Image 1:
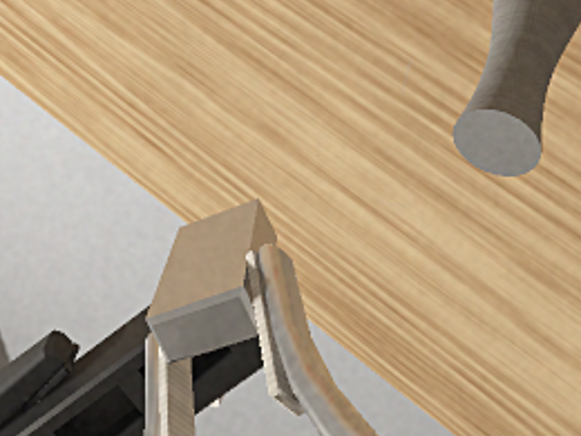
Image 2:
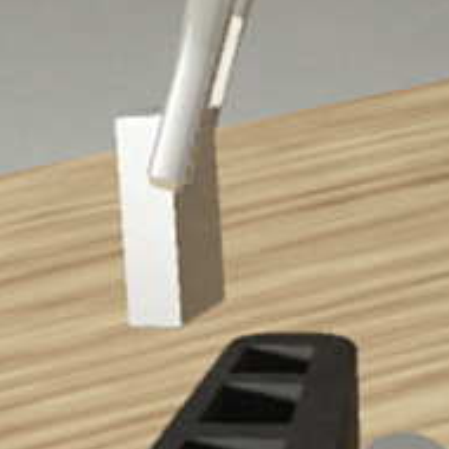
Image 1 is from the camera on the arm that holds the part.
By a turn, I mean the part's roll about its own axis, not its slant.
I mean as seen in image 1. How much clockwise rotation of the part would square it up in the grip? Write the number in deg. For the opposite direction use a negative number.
-17
